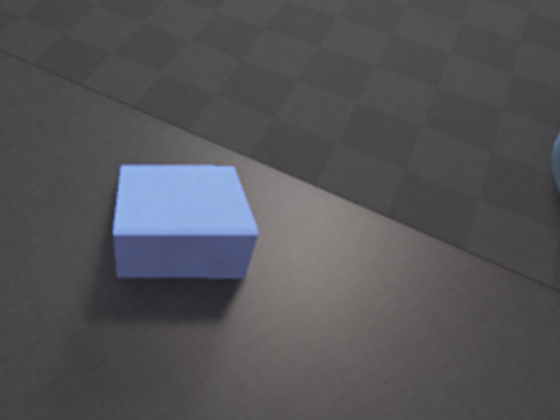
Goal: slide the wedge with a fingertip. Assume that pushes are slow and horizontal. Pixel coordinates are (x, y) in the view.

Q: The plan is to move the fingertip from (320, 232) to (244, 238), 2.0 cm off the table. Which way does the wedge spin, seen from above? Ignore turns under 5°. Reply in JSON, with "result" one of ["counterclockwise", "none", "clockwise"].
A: {"result": "clockwise"}
